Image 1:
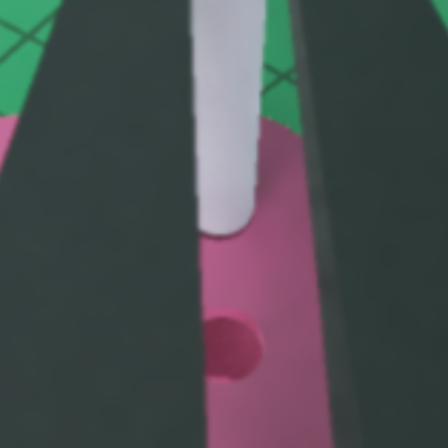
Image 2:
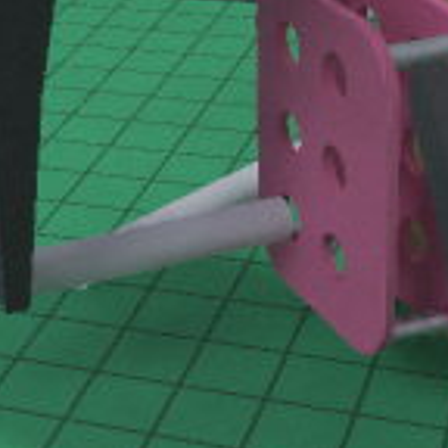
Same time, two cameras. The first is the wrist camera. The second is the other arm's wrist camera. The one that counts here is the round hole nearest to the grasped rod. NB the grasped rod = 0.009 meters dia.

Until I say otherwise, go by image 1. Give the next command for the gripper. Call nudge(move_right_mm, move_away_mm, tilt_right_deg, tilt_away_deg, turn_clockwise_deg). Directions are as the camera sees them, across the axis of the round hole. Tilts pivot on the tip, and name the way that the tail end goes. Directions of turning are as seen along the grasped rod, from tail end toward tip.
nudge(-0.2, 0.1, 0, 0, 0)
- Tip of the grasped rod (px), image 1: [219, 204]
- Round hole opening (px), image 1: [217, 208]
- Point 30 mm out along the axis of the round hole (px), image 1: [222, 58]
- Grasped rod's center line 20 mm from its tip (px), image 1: [222, 107]
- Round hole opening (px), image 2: [289, 217]
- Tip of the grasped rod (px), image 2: [283, 217]
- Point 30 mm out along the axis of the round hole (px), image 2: [153, 247]
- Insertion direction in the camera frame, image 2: [0.95, -0.17, 0.27]
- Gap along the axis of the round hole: 1.1 mm
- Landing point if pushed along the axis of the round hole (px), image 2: [288, 216]
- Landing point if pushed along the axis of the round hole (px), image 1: [219, 209]
